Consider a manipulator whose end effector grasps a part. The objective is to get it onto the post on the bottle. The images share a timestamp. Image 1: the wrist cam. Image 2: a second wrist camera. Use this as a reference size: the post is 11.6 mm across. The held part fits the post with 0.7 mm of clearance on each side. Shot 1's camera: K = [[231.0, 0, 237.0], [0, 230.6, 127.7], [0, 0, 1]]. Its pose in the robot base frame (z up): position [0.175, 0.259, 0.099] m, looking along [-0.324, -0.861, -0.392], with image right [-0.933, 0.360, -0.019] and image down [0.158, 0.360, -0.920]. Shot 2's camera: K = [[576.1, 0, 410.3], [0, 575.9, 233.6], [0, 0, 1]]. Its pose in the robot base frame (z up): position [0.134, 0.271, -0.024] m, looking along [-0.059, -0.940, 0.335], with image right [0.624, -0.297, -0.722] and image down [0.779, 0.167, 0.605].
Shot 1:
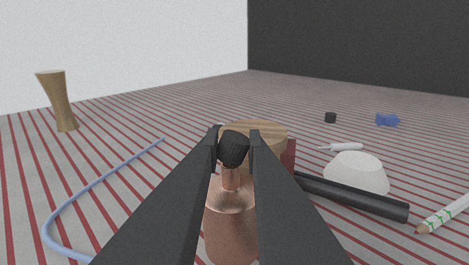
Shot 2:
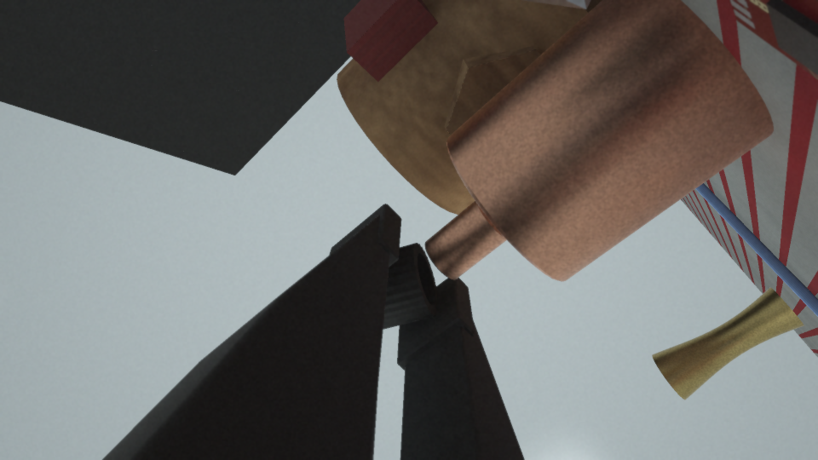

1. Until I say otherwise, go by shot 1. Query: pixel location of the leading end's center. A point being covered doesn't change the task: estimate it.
(228,157)
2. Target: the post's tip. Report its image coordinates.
(230,164)
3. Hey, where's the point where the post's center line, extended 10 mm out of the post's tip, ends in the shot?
(229,150)
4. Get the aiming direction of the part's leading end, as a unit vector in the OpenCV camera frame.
[-0.39, 0.86, 0.33]
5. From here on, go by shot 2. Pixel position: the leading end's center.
(426,279)
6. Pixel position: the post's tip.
(440,260)
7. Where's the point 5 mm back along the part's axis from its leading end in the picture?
(407,284)
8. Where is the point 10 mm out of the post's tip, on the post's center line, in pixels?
(410,284)
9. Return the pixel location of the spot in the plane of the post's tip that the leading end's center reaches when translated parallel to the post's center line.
(443,265)
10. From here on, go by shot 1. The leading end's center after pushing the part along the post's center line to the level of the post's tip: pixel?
(228,165)
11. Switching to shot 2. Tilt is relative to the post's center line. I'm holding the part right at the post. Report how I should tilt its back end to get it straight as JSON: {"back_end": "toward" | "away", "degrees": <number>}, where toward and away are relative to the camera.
{"back_end": "away", "degrees": 7.2}
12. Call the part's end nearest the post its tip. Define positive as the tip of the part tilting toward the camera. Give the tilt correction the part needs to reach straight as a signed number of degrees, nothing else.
7.2
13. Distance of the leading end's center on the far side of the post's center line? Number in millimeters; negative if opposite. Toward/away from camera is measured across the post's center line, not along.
-1
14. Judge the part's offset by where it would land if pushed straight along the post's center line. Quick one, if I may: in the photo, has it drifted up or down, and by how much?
Down, 1 mm
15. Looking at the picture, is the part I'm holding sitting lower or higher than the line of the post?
lower
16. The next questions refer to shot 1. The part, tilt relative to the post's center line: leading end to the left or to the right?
left
